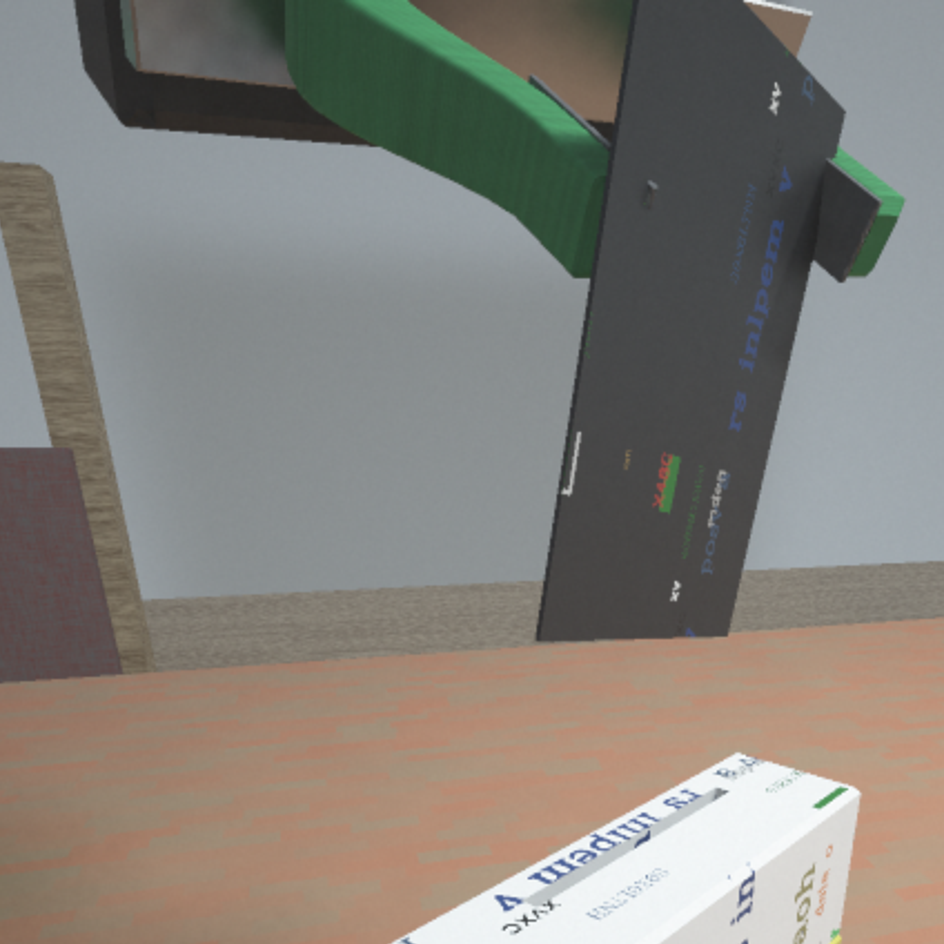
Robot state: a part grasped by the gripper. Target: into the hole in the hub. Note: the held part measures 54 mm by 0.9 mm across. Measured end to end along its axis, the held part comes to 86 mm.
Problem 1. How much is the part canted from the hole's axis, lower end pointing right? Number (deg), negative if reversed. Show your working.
Lower end at (644, 638)
50 mm back along its center line: (707, 312)
If it were straight, that would be at (655, 302)
The difference has a component of 53.2 px right
At about 6.75 px/mm, that's 53.2 / 6.75 = 7.9 mm
Its upper end leans asin(7.9 / 50) = 9° that way, so its lower end points left
=> -9

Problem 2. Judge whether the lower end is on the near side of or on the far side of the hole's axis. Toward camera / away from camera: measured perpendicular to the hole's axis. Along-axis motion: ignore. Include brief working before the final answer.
Lower end at (644, 638), hole at (638, 839)
Gap along the axis ≈ 34.2 mm
Pushed straight in, it lands at (638, 818)
Its miss has a component of 20.7 px to the far side
Scale that way ≈ 2.52 px/mm
Offset = 20.7 / 2.52 = 8.2 mm
=> far side

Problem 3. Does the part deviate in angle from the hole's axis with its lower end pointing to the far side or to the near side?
near side

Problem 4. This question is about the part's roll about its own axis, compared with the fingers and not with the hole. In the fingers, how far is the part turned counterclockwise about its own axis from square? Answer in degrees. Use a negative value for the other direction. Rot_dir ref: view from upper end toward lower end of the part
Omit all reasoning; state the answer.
14
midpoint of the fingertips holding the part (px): (760, 241)
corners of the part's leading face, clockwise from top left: (541, 640), (720, 636), (723, 637), (545, 642)
